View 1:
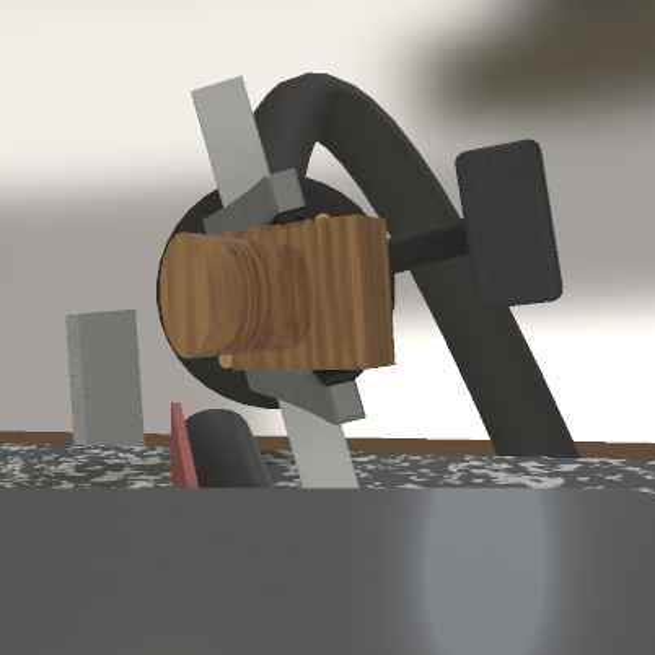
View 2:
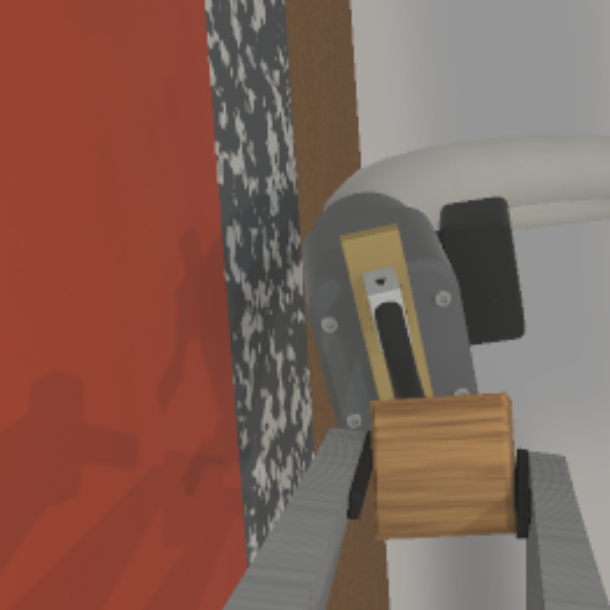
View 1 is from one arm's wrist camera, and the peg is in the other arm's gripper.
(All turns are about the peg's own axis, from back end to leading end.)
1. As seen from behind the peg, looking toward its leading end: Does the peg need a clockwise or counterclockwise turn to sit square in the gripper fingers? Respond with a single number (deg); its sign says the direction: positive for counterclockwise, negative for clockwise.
-9

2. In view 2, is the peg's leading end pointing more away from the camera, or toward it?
away
